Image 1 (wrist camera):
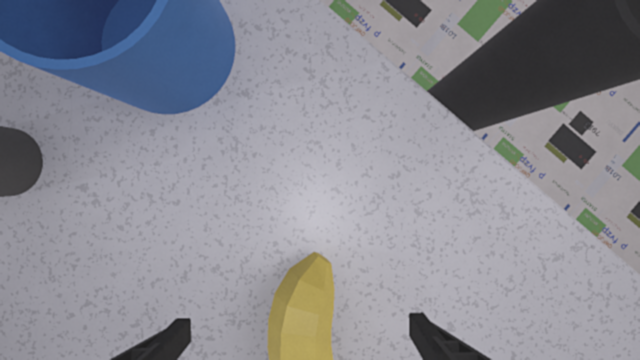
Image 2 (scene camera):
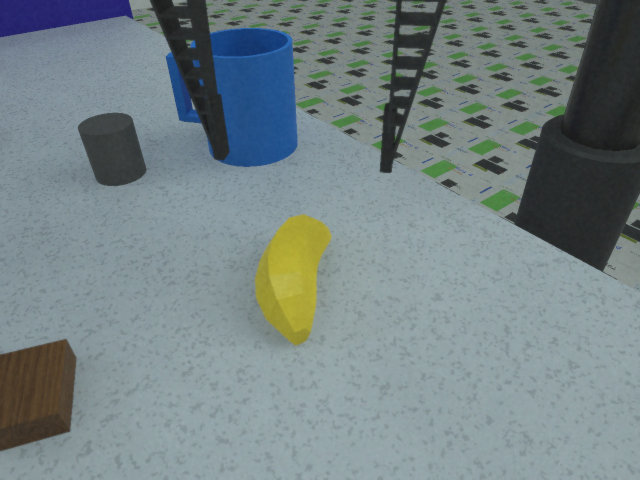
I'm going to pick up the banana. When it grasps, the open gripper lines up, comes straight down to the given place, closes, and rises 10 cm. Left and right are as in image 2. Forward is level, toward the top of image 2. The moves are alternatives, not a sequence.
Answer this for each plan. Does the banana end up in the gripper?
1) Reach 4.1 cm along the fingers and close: No
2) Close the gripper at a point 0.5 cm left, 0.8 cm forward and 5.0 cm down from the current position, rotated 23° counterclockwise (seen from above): No
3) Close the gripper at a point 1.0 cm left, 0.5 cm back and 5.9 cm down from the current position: Yes
